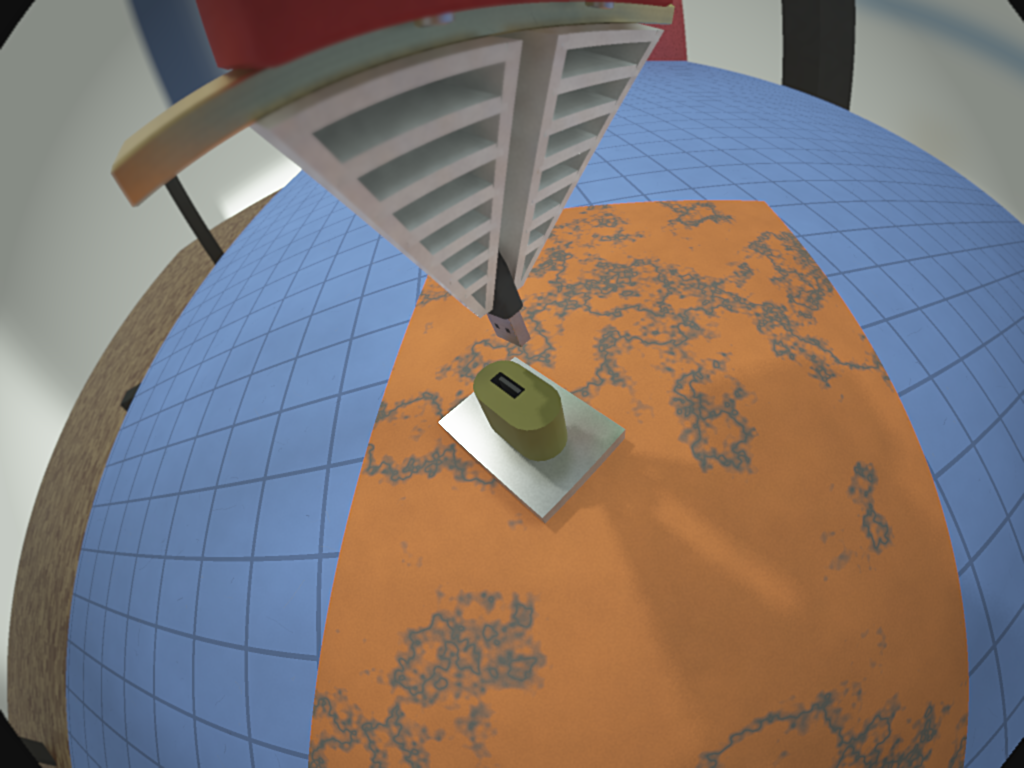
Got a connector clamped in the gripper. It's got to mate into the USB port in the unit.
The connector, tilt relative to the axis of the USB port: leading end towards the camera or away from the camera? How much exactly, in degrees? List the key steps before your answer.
If it were straight, the connector would be seen about 47° from end-on
It's seen about 54° from end-on
Its top leans 54 - 47 = 7° away from the camera, so its leading end points towards the camera
Answer: 7° towards

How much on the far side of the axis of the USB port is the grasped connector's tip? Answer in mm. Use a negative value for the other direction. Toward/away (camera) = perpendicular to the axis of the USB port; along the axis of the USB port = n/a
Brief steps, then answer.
Leading end at (513, 337), USB port at (507, 384)
Gap along the axis ≈ 12.5 mm
Pushed straight in, it lands at (521, 363)
Its miss has a component of 15.7 px away from the camera
Scale that way ≈ 2.26 px/mm
Offset = 15.7 / 2.26 = 6.9 mm
Answer: 6.9

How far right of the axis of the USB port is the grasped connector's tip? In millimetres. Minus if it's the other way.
6.7

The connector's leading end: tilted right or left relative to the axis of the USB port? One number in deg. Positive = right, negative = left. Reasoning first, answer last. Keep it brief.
Leading end at (513, 337)
10 mm back along its center line: (502, 312)
If it were straight, that would be at (506, 314)
The difference has a component of 3.3 px left
At about 3.38 px/mm, that's 3.3 / 3.38 = 1.0 mm
Its top leans asin(1.0 / 10) = 6° that way, so its leading end points right
Answer: 6

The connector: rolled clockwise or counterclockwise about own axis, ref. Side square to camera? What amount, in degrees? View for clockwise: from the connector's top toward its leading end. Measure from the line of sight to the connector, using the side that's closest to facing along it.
28° counterclockwise

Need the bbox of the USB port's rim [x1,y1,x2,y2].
[489, 371, 525, 399]

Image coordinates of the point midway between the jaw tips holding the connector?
(493, 295)

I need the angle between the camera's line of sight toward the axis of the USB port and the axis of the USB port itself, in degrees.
40

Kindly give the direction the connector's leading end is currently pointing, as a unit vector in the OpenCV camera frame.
[0.32, 0.67, 0.67]

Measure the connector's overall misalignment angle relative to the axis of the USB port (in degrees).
9
